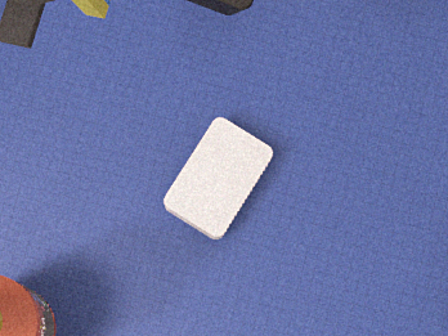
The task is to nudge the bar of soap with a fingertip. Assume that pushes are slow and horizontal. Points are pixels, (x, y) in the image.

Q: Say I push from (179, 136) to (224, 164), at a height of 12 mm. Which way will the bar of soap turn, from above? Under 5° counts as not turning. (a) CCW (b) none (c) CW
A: c
